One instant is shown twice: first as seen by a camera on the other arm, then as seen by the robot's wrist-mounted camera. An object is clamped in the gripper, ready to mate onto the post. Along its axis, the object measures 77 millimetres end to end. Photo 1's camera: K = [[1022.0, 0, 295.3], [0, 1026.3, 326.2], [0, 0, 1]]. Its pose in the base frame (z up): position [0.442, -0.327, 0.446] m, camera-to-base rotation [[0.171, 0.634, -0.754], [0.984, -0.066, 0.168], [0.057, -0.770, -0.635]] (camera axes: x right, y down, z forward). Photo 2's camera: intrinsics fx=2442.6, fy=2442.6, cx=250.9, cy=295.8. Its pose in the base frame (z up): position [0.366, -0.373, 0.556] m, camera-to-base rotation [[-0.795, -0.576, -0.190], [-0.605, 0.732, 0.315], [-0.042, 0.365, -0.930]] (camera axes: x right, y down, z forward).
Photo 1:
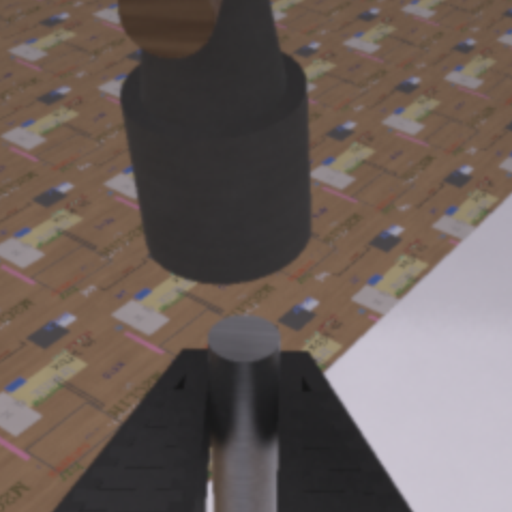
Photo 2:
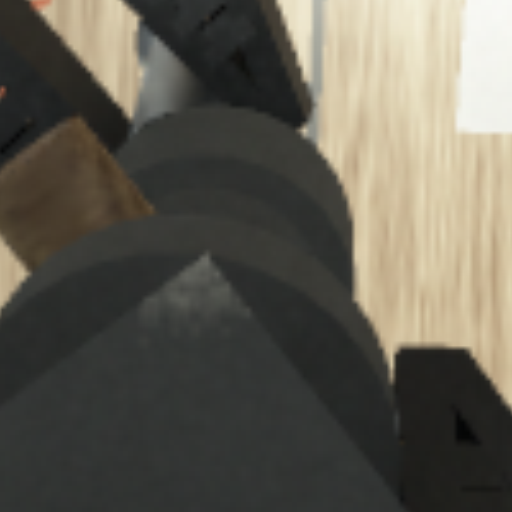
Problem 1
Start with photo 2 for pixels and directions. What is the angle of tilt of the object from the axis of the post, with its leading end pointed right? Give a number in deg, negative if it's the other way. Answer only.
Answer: +1.3
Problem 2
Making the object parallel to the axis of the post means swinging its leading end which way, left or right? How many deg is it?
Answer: Left, 1.3°
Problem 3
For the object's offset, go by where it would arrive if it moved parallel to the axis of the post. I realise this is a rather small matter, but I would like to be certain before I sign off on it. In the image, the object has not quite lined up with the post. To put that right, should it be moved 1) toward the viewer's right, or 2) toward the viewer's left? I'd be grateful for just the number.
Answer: 2
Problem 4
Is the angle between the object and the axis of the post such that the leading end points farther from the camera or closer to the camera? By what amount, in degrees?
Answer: Farther, 6.0°
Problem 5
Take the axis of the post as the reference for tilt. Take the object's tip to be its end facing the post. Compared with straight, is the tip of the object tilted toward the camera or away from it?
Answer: The tip is tilted 6.0° away from the camera.
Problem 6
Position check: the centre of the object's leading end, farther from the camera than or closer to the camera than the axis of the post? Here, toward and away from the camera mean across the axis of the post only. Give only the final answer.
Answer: Farther
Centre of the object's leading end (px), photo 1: [228, 230]
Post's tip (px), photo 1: [244, 337]
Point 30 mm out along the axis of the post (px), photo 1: [243, 140]
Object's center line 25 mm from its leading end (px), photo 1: [210, 54]
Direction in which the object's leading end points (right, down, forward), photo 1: [0.04, 0.71, 0.70]
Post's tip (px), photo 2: [179, 166]
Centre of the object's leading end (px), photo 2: [219, 236]
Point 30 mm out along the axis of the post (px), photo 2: [159, 287]
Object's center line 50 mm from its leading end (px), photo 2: [183, 420]
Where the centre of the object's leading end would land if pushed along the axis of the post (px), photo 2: [225, 180]
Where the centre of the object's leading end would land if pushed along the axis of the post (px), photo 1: [230, 320]
